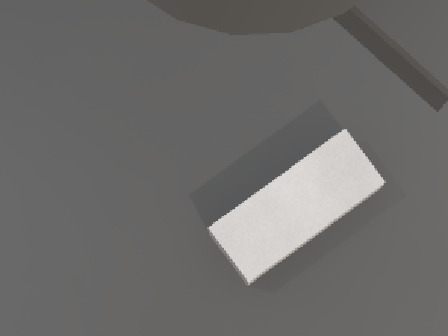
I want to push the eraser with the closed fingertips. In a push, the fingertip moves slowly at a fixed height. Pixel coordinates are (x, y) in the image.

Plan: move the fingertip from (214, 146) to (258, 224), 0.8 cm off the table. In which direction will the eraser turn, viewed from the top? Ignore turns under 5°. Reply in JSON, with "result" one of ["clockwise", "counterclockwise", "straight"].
{"result": "counterclockwise"}
